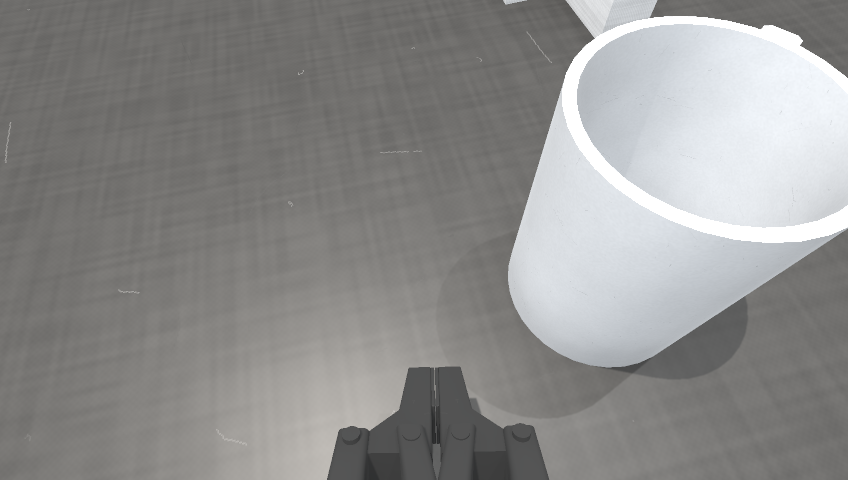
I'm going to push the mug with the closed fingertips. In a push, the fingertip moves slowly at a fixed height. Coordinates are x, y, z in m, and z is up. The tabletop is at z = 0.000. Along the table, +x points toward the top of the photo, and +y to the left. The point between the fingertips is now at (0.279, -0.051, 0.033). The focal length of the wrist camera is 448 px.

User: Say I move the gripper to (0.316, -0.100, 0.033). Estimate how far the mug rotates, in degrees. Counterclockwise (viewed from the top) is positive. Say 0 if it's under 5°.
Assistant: 0

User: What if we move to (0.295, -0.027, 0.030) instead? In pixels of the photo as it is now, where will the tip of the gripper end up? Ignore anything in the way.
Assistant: (364, 338)
